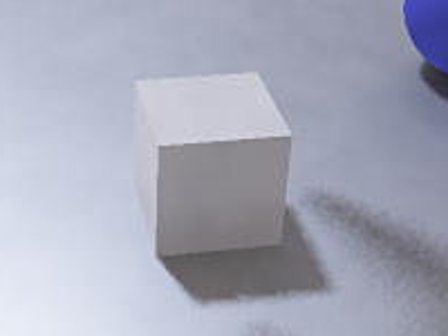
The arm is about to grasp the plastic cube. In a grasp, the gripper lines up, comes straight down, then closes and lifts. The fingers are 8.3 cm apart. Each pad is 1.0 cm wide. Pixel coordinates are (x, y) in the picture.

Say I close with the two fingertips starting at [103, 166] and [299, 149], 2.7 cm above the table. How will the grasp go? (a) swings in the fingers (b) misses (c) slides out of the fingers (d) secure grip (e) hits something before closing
d
